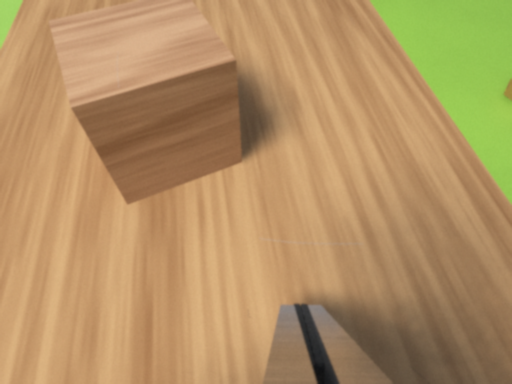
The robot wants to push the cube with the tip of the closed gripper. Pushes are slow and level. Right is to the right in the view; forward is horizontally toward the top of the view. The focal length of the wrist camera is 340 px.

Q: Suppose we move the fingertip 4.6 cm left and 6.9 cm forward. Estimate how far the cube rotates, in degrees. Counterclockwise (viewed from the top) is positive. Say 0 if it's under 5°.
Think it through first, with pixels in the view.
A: The push goes from (299, 315) to (181, 148).
In the view, it goes mostly up.
The center of mass is at (155, 98). Projected to the push's height, it's at (162, 122).
The push's line passes through the center of mass.
Pushing up, through the center of mass, slides it with almost no turn.
Answer: 0
